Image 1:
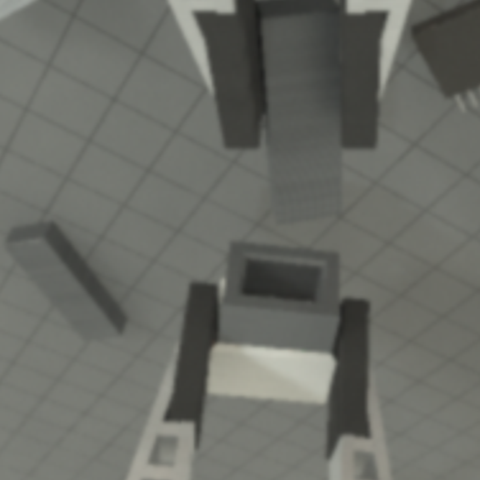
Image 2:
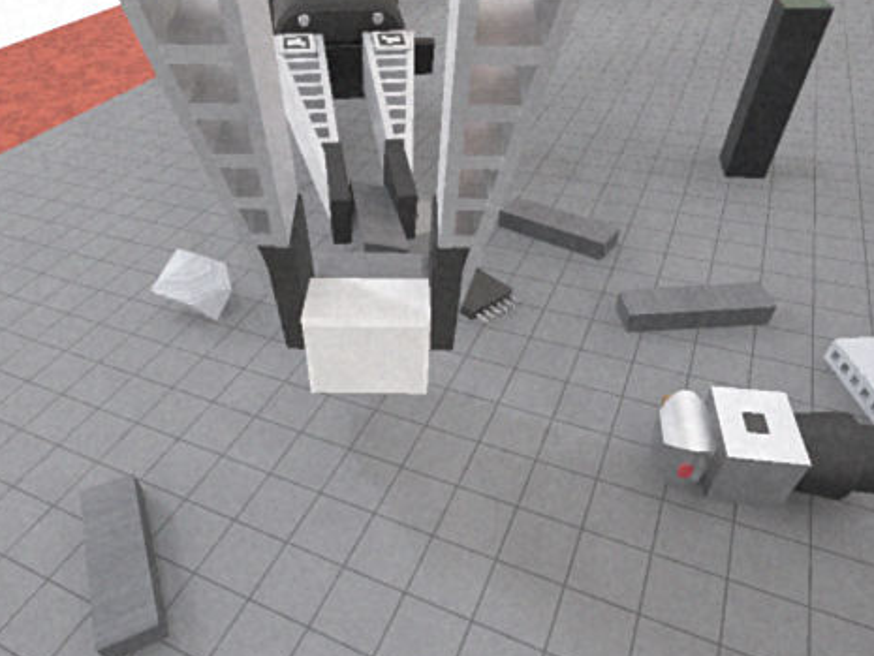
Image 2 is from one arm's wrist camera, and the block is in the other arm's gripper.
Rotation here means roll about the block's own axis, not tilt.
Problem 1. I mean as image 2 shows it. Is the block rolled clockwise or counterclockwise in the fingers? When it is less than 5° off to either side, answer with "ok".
clockwise
